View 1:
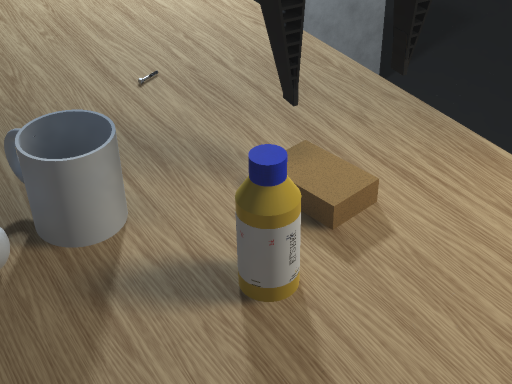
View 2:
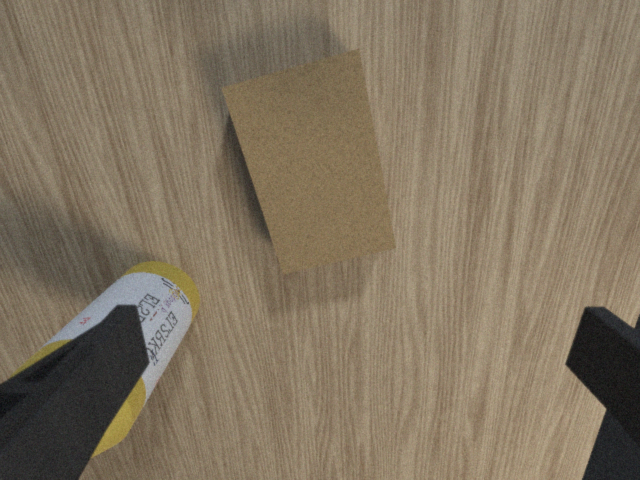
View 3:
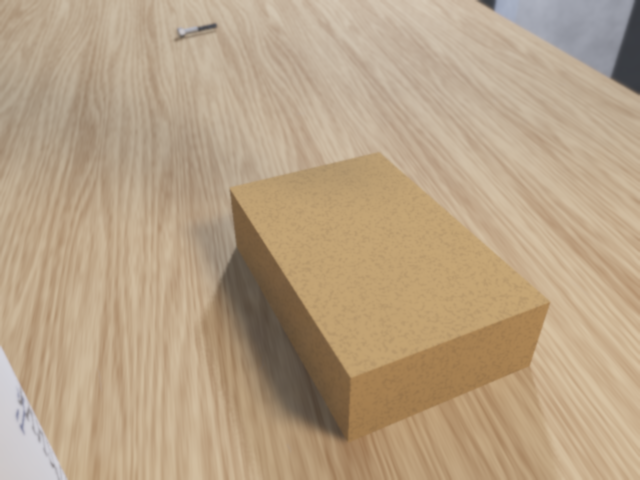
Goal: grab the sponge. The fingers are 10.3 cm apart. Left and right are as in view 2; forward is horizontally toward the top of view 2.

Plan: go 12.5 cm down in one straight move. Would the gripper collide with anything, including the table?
Yes
